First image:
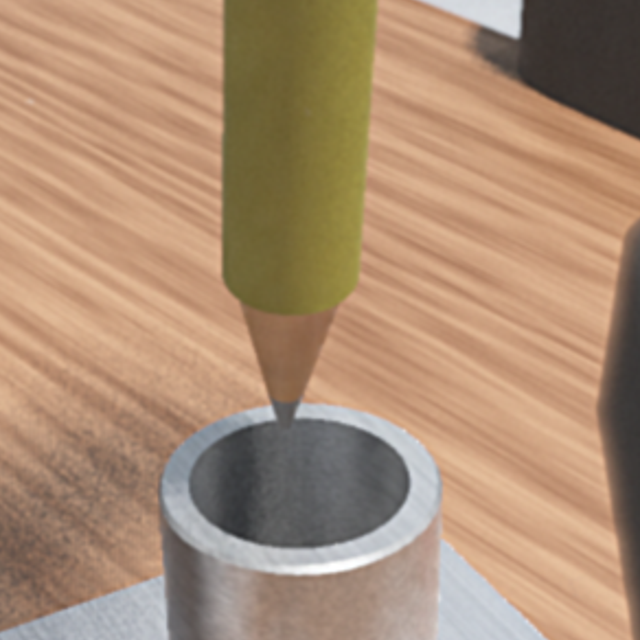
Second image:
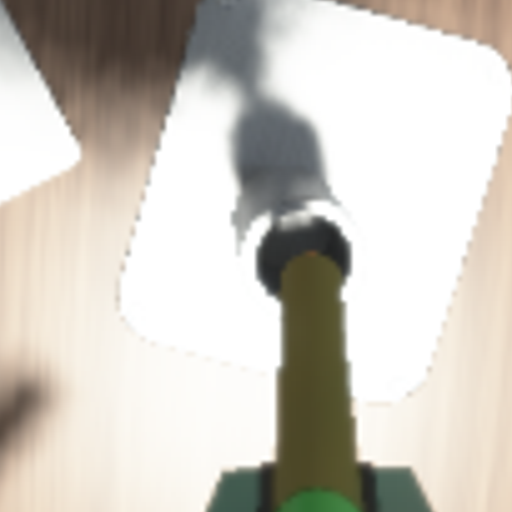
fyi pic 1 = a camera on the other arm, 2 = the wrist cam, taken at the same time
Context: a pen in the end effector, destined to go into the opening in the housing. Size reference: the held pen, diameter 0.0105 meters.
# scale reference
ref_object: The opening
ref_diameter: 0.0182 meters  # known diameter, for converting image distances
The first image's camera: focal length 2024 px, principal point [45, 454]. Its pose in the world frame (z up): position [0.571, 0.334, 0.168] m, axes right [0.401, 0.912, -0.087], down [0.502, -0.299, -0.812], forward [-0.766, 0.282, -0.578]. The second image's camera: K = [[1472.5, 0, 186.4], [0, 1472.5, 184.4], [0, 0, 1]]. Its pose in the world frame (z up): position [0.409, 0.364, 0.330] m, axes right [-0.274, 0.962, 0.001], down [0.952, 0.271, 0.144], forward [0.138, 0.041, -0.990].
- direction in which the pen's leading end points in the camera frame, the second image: [0.07, -0.28, 0.96]
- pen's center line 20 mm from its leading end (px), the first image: [291, 232]
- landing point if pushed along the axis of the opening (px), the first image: [285, 463]
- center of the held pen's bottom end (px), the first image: [284, 425]
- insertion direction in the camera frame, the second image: [0.00, -0.14, 0.99]
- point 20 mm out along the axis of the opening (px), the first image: [294, 269]
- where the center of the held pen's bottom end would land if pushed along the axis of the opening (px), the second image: [308, 247]
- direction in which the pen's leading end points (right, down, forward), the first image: [0.06, 0.72, 0.70]
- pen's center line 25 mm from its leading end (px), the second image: [312, 301]
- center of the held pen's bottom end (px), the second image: [310, 252]
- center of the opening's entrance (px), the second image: [303, 261]

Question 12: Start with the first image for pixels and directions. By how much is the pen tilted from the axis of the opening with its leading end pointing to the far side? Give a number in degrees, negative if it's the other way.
9

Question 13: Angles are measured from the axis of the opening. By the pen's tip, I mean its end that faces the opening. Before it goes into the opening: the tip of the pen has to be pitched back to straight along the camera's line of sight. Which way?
Toward the lens
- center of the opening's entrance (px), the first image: [298, 480]

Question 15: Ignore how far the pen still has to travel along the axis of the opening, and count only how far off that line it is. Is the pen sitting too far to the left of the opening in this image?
Yes

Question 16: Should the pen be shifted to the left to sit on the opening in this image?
No

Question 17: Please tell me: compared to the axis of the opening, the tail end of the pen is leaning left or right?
right

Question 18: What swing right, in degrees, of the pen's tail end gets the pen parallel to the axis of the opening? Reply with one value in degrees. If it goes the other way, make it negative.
-3

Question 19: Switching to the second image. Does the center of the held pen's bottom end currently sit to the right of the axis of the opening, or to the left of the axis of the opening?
right

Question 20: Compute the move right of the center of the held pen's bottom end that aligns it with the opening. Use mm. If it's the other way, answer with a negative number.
-0.9
